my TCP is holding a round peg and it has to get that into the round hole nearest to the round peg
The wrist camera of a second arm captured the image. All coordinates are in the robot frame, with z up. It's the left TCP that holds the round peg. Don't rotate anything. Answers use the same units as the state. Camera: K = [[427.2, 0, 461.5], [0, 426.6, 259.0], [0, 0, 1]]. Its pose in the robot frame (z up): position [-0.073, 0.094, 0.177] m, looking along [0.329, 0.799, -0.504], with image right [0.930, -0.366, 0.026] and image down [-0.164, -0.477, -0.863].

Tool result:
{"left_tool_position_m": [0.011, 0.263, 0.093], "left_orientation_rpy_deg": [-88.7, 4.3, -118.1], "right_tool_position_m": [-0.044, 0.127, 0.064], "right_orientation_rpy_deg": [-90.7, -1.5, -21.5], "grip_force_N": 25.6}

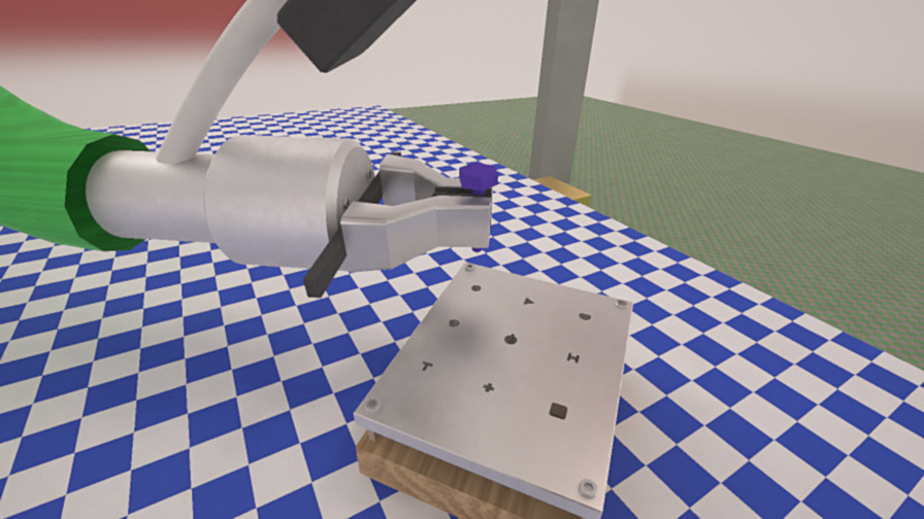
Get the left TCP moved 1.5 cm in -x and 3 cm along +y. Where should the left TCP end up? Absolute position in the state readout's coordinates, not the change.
[-0.004, 0.293, 0.093]

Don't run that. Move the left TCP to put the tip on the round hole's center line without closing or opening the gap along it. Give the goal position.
[0.011, 0.263, 0.093]

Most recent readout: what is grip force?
25.6 N
